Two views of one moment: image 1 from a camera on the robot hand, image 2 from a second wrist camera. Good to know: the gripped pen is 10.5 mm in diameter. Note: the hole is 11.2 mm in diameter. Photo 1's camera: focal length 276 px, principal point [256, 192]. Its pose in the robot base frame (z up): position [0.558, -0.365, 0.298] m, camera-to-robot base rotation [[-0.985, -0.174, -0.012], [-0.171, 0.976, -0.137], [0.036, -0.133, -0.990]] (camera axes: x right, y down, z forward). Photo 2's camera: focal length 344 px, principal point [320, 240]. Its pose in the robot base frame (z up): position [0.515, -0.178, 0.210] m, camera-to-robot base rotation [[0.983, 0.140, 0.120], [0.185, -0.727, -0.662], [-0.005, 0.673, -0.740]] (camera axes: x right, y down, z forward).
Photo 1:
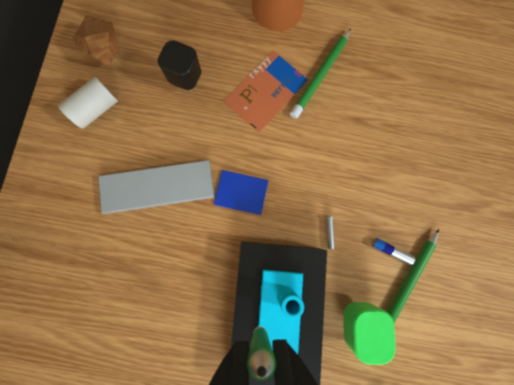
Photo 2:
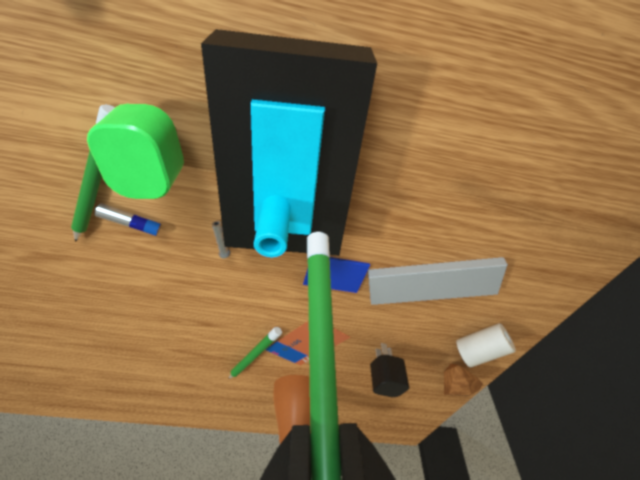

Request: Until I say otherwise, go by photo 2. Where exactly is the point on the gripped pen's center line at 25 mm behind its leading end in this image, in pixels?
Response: [319, 282]
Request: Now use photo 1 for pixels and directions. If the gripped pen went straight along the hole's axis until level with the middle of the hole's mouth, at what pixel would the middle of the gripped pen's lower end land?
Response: [259, 329]
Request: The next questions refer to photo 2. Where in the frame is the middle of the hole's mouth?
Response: [270, 246]
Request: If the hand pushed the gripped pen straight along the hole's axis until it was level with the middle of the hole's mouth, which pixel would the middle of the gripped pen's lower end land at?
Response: [318, 224]
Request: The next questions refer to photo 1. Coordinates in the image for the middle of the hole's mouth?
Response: [292, 307]
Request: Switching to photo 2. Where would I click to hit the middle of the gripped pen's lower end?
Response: [317, 236]
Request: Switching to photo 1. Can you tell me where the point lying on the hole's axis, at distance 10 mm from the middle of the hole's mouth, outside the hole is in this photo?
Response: [294, 310]
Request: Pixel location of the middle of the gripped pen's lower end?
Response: [260, 334]
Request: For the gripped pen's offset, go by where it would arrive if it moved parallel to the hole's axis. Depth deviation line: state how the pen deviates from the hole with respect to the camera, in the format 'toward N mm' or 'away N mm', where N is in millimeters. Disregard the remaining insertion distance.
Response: away 7.1 mm
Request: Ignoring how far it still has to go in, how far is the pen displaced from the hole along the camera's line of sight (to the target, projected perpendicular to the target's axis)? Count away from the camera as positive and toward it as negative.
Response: +7.1 mm
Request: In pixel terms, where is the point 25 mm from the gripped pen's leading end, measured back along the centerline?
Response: [260, 337]
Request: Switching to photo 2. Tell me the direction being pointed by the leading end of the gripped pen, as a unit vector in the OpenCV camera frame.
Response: [-0.03, -0.84, 0.55]
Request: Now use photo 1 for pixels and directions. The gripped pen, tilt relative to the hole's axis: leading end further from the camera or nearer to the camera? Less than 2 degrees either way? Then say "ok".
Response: Further
